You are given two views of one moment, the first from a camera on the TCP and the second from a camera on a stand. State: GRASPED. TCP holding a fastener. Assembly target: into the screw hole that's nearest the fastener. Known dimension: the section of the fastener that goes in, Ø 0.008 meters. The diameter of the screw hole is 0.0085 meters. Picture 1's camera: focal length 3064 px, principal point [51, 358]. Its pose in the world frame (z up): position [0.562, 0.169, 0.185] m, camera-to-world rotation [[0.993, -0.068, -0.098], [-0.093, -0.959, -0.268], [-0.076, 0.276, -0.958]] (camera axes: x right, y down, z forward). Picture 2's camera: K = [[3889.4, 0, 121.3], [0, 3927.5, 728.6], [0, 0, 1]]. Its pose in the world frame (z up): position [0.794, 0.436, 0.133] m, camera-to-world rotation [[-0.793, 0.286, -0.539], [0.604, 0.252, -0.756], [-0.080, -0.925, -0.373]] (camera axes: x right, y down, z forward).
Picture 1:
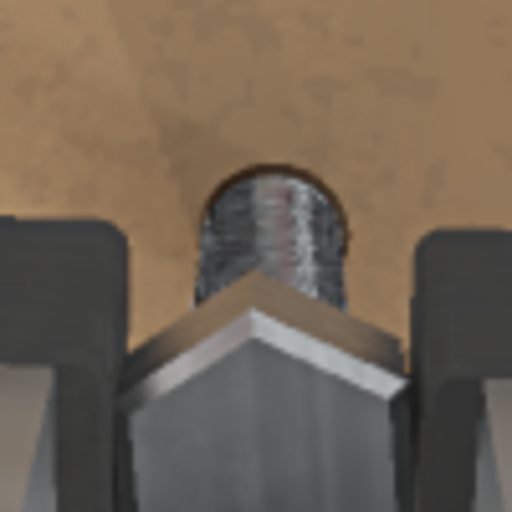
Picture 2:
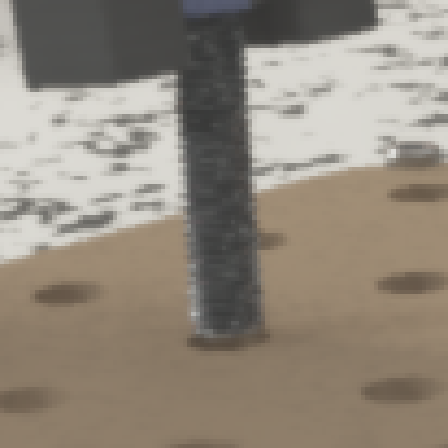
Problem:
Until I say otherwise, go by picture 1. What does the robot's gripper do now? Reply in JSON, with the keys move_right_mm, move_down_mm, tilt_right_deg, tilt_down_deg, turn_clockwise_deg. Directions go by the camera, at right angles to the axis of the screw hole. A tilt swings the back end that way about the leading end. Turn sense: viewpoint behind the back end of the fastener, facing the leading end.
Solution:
{"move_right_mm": 0.1, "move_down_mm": -0.1, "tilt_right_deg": 0, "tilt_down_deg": 0, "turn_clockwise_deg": 0}
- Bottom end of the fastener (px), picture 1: [271, 243]
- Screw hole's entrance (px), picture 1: [273, 237]
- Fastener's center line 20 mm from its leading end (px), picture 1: [268, 341]
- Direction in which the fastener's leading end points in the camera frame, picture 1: [0.08, -0.28, 0.96]
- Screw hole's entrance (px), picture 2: [228, 339]
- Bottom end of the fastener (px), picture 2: [228, 328]
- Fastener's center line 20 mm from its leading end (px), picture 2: [214, 136]
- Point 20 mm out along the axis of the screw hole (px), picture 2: [214, 147]
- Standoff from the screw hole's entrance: 1.1 mm
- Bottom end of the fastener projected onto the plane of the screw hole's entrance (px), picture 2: [228, 338]
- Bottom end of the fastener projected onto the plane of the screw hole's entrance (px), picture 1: [271, 238]
